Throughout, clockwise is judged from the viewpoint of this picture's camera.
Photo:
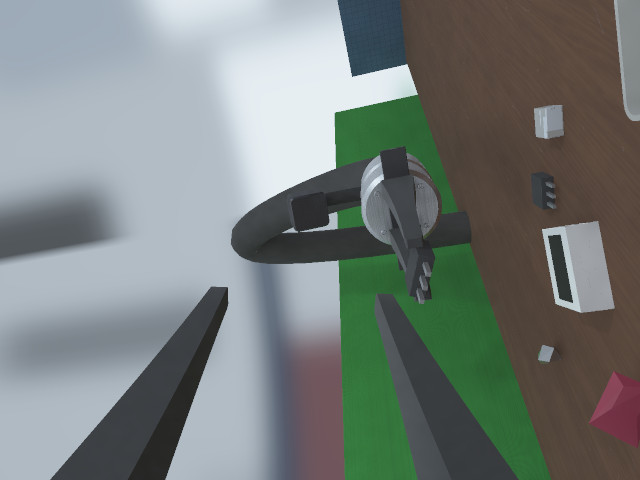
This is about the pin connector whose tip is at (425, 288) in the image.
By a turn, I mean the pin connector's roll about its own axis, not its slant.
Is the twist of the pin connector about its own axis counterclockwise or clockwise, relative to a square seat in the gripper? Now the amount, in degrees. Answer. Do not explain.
19° clockwise
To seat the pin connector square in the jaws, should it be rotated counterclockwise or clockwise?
counterclockwise
